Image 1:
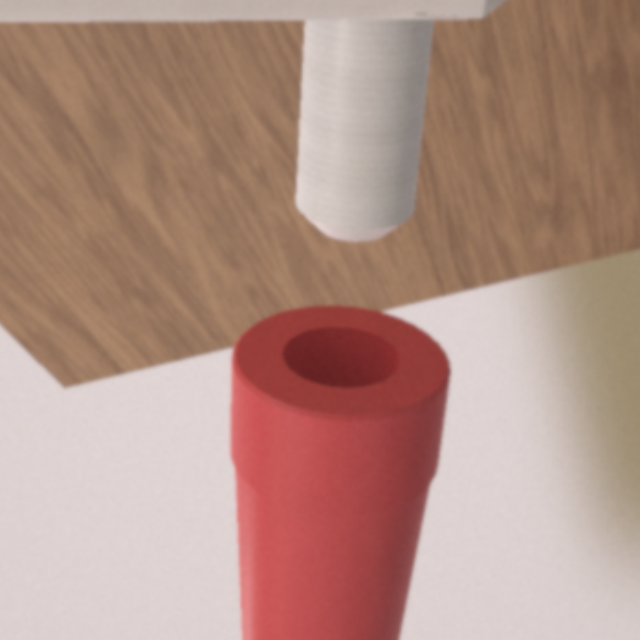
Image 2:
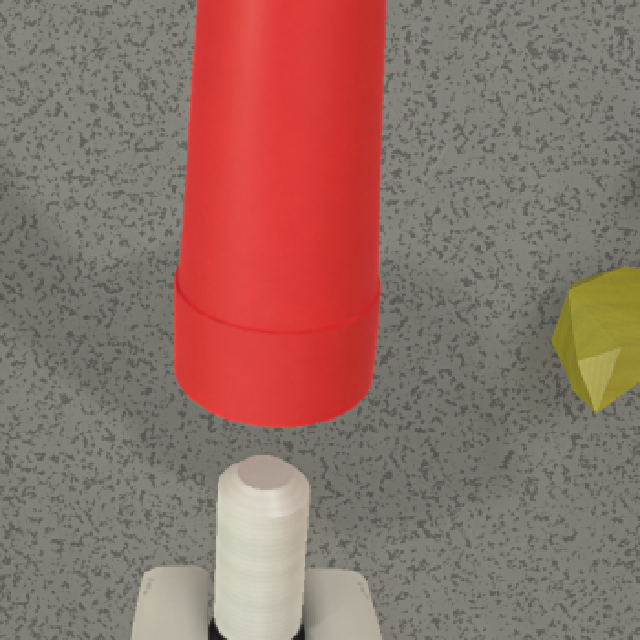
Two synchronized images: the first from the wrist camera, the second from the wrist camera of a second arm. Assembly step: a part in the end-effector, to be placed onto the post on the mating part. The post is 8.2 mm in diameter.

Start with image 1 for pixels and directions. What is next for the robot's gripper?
It's lined up and straight, so guide it straight on.
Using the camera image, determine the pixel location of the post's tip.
(353, 226)
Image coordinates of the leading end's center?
(341, 356)
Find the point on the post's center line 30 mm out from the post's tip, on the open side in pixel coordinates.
(327, 554)
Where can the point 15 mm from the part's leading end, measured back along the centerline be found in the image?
(329, 512)
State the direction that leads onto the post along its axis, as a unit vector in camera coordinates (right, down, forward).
[0.03, -0.86, -0.51]
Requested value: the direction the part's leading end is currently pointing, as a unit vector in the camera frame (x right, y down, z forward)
[0.03, -0.86, -0.51]
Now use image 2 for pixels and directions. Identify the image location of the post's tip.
(264, 472)
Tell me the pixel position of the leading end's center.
(272, 370)
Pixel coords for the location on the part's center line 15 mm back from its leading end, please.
(281, 208)
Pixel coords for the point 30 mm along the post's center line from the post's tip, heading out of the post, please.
(280, 157)
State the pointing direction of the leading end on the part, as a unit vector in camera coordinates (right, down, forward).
[-0.02, 0.89, 0.45]
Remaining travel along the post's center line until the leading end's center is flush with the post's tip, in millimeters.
10.8 mm
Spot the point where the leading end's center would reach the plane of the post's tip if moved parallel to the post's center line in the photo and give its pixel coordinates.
(267, 473)
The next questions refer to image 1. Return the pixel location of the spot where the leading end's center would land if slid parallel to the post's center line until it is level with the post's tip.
(351, 225)
